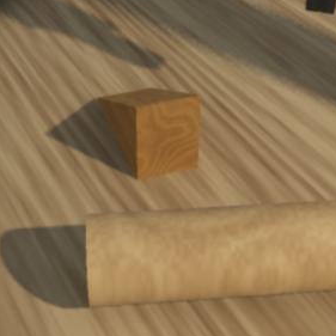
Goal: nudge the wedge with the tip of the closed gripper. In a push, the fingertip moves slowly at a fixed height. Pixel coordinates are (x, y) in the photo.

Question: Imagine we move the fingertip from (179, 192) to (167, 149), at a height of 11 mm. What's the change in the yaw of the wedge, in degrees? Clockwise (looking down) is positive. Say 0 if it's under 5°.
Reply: 0
